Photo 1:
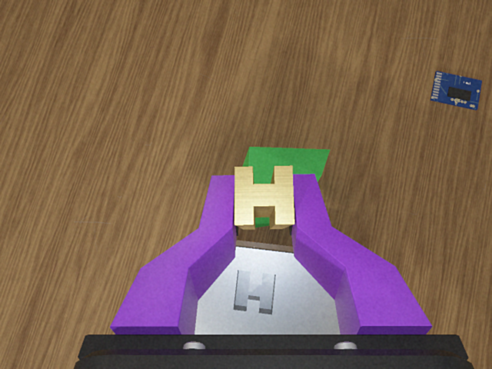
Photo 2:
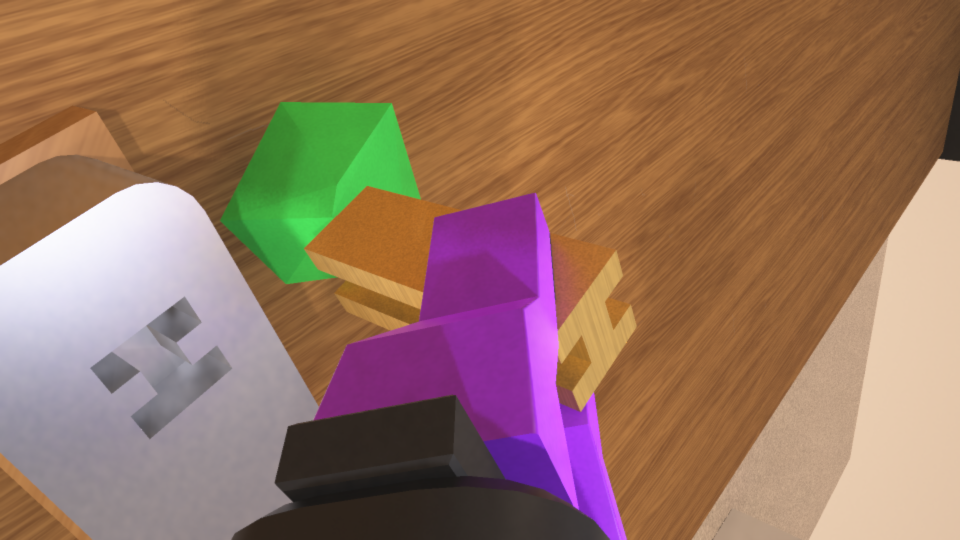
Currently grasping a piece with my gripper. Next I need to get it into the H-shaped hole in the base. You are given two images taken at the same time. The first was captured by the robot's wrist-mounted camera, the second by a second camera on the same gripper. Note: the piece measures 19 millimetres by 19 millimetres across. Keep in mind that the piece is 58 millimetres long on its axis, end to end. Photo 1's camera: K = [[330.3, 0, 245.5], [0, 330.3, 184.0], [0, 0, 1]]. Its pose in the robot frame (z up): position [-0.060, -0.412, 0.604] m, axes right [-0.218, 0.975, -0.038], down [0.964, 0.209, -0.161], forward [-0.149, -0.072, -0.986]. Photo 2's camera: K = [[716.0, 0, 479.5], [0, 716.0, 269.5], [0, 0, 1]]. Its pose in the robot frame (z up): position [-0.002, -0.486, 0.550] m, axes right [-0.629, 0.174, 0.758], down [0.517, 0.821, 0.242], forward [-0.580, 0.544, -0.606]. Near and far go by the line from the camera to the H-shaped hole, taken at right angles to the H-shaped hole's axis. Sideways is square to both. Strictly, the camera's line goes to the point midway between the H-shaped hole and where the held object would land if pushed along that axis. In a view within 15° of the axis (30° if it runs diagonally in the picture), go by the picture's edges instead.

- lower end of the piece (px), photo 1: x=262, y=210
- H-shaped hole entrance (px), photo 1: x=254, y=292
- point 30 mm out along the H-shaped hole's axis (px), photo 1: x=253, y=303
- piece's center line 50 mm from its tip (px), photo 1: x=263, y=198
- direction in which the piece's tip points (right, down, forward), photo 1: [0.04, 0.16, 0.99]
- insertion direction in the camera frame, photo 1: [0.04, 0.16, 0.99]
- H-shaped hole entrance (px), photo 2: x=167, y=368
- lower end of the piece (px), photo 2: x=356, y=249
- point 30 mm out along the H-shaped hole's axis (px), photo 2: x=258, y=428
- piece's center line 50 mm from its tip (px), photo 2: x=554, y=317
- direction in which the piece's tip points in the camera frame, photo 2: [-0.76, -0.24, 0.61]
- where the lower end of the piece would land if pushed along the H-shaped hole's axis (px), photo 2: x=324, y=238
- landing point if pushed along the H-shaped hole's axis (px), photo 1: x=261, y=211
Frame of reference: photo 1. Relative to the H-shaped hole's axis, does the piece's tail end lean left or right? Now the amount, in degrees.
0 degrees
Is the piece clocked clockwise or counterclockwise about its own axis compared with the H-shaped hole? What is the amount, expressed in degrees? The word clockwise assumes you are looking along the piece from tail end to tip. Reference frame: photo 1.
counterclockwise, 7 degrees
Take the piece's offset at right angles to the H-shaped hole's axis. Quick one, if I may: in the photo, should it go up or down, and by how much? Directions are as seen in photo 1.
Down, 41.0 mm
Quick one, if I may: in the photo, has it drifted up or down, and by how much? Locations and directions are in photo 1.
Up, 41.0 mm
